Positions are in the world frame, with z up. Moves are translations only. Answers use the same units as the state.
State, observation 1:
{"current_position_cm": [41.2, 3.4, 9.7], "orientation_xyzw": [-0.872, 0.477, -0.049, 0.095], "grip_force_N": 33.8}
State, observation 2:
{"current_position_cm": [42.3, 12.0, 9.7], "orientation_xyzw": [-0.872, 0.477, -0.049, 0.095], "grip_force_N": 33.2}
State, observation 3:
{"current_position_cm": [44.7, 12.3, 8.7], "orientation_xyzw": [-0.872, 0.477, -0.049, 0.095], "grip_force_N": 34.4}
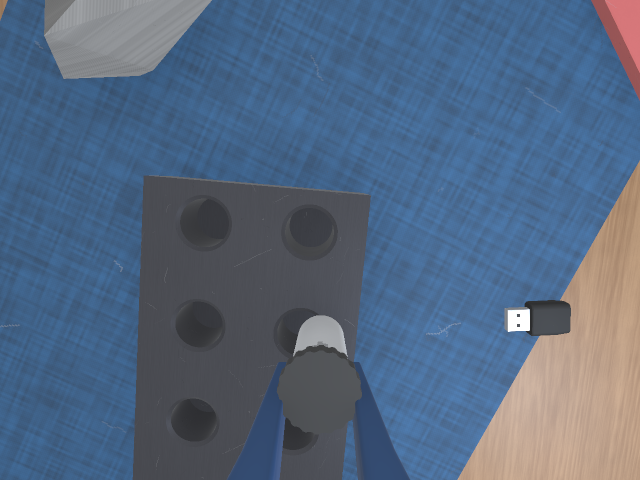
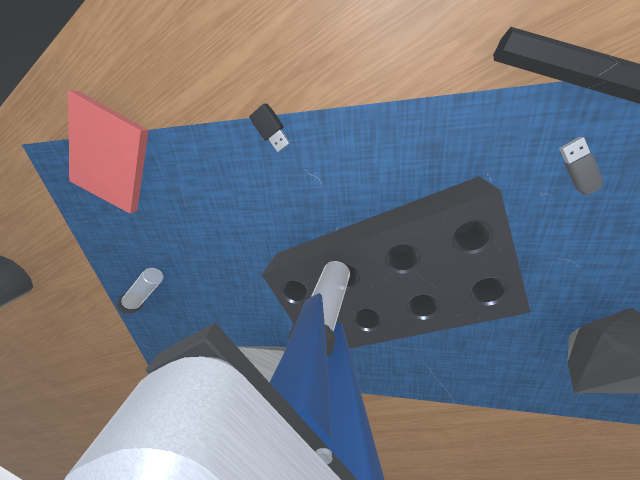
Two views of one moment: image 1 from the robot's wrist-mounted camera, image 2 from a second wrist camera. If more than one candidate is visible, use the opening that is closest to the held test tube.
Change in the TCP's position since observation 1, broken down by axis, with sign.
[3.5, 8.9, -1.0]

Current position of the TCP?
[44.7, 12.3, 8.7]

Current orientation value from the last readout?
[-0.872, 0.477, -0.049, 0.095]
